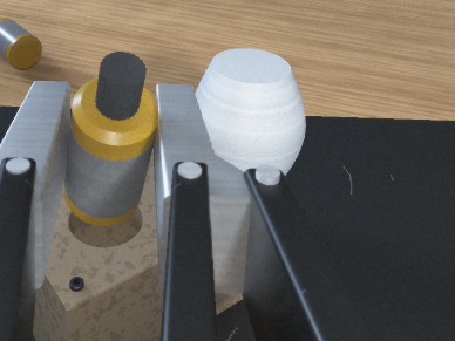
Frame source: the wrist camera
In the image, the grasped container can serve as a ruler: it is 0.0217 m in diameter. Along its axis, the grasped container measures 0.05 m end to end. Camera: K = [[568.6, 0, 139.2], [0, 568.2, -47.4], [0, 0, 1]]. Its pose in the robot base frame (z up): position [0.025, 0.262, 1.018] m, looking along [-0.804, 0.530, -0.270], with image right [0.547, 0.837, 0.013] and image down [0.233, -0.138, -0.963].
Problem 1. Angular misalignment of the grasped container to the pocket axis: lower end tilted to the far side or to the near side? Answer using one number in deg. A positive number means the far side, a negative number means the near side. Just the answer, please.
19
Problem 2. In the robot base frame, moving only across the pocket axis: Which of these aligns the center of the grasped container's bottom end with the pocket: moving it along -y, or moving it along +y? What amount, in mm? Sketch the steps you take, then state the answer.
Move right ≈ 1.0 mm, along [0.49, 0.87, 0.00]
Move to the far side ≈ 11.6 mm, along [-0.87, 0.49, 0.00]
y: 1.0 × 0.87 + 11.6 × 0.49 = 6.6 mm
=> +y, 6.6 mm
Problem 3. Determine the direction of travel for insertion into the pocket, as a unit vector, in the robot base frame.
[0.00, 0.00, -1.00]
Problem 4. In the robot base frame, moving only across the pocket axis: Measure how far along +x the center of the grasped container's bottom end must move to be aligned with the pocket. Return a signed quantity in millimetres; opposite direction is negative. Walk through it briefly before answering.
Move right ≈ 1.0 mm, along [0.49, 0.87, 0.00]
Move to the far side ≈ 11.6 mm, along [-0.87, 0.49, 0.00]
x: 1.0 × 0.49 + 11.6 × -0.87 = -9.6 mm
=> -9.6
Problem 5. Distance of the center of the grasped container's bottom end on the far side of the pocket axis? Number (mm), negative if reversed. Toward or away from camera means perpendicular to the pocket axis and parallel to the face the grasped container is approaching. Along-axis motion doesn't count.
-11.6
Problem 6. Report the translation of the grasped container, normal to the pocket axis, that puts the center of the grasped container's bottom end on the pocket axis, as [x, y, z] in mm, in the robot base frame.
[-9.6, 6.6, 0.0]
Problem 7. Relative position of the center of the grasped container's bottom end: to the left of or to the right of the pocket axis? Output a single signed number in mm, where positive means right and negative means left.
-1.0
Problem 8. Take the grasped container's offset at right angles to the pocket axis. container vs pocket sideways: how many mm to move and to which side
1.0 mm, right
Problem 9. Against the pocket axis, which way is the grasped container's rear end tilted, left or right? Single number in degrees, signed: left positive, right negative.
-6
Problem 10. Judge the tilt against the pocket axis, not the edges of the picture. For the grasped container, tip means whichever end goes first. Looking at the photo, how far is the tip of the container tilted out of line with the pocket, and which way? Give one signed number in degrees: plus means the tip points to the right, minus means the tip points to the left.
-6°
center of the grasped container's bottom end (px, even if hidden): (102,192)
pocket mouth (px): (105,219)
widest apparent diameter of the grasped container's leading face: 63 px
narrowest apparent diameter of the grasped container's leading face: 57 px
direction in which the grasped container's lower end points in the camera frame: [-0.13, 0.82, 0.56]
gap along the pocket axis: 18.8 mm
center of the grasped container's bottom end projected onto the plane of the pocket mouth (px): (102,248)
